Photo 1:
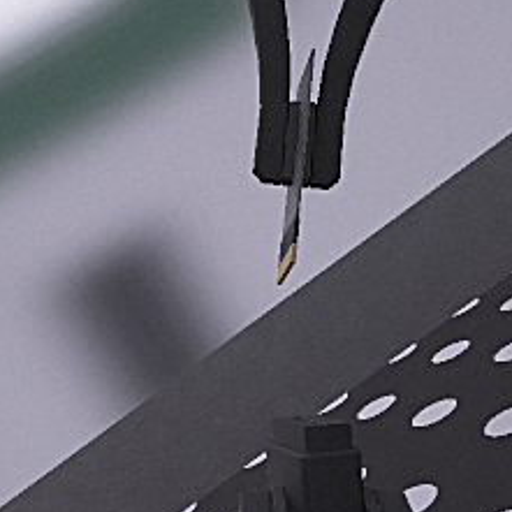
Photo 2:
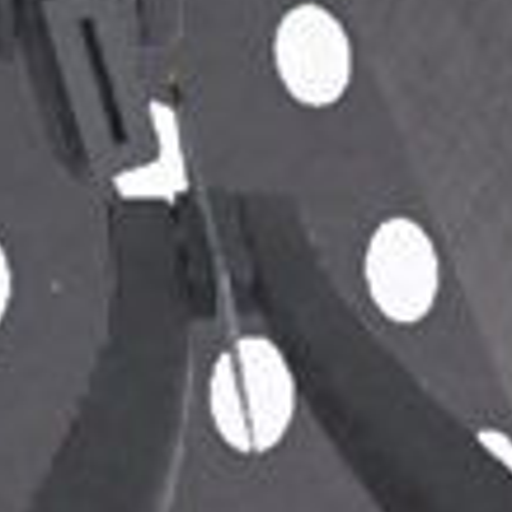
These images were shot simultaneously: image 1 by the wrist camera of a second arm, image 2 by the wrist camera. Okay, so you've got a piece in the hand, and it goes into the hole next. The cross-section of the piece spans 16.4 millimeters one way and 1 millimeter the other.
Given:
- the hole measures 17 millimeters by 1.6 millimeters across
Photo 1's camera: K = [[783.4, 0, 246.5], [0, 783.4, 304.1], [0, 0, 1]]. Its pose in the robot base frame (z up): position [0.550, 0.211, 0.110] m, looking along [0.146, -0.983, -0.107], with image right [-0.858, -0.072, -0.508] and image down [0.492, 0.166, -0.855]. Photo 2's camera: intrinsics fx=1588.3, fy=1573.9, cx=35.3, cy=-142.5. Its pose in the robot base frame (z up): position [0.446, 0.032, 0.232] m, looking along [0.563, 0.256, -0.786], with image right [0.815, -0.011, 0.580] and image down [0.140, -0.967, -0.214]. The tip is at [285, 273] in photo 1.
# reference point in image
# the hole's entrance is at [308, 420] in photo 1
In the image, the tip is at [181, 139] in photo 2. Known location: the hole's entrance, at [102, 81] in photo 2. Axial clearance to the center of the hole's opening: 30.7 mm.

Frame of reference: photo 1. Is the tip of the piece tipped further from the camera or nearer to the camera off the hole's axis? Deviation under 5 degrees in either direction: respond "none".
nearer

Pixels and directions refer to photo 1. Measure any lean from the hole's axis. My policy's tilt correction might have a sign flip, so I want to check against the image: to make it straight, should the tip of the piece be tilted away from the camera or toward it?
The tip should be tilted away from the camera.

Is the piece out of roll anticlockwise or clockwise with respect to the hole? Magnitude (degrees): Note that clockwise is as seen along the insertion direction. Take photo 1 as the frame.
clockwise, 5 degrees

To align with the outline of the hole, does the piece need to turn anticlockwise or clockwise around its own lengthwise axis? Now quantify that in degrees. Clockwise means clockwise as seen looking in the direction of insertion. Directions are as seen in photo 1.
anticlockwise, 5 degrees

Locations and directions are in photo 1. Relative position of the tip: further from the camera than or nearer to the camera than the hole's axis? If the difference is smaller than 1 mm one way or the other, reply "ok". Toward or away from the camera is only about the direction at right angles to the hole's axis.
further

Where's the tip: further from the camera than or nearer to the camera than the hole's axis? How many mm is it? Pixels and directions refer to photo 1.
further, 3.2 mm

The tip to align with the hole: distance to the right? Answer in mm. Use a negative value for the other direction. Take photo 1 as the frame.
2.7

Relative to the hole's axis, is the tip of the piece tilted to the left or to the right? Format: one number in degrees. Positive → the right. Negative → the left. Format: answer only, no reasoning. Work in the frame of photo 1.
-9

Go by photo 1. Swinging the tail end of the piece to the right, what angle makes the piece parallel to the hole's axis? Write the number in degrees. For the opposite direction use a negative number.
-9

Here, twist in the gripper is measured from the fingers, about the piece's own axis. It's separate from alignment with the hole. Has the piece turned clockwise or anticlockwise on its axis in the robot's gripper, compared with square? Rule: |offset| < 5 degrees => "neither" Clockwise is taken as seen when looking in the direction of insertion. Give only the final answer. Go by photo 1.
anticlockwise

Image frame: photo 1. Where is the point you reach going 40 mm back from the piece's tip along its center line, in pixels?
[302, 107]

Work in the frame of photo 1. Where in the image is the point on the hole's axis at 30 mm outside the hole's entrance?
[298, 274]

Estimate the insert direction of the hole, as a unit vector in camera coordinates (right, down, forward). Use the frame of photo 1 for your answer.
[0.06, 1.00, -0.07]

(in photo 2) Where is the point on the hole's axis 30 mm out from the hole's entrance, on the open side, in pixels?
[156, 110]

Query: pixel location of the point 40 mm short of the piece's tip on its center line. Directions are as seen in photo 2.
[225, 308]

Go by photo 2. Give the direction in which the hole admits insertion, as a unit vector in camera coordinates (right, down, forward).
[-0.16, 0.03, 0.99]

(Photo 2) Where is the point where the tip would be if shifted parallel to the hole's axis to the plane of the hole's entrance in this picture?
[122, 104]

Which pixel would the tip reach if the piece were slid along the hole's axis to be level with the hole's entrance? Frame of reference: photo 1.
[295, 419]

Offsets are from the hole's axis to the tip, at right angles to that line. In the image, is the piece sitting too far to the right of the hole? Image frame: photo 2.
Yes

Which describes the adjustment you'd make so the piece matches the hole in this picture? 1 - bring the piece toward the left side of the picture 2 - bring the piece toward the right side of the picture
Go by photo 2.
1
